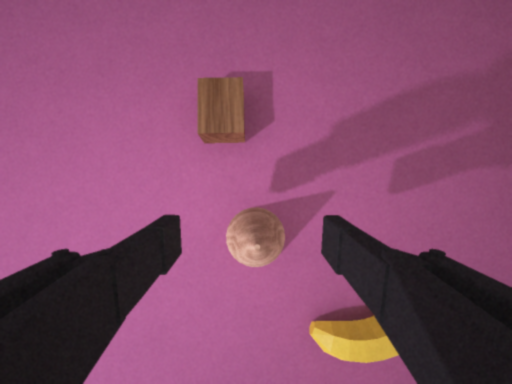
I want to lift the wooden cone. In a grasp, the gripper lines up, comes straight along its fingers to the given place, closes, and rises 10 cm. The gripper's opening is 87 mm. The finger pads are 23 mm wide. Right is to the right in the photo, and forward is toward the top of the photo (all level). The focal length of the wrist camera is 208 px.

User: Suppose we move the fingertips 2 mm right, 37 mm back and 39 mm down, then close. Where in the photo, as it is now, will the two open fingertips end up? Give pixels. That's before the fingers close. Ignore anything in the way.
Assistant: [198, 277] and [308, 276]

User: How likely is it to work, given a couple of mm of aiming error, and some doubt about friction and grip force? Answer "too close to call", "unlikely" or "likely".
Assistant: unlikely

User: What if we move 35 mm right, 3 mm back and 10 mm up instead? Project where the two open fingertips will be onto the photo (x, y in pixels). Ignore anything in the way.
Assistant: [237, 241] and [389, 241]

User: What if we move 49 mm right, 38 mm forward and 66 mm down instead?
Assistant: [257, 187] and [347, 188]

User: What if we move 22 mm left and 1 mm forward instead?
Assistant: [146, 232] and [287, 233]
